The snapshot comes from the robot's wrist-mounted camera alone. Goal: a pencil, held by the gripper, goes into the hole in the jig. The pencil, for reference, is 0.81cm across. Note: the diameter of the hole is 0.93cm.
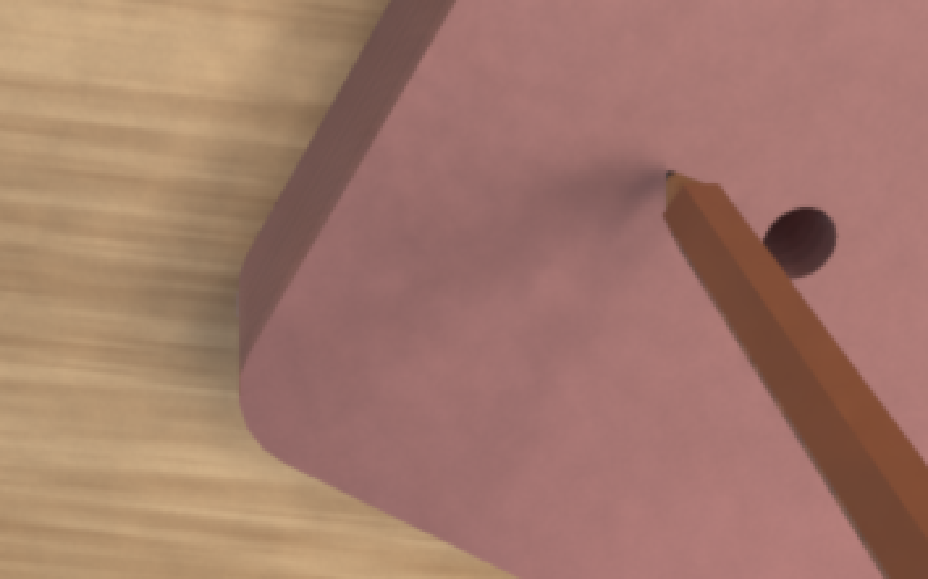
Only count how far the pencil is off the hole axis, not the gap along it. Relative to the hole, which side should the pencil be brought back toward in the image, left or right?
Right
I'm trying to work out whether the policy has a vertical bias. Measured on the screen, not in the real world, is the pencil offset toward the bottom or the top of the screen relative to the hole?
Top
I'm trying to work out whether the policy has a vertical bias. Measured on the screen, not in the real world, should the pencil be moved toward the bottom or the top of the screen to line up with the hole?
Bottom
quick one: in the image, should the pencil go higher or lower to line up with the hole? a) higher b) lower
b
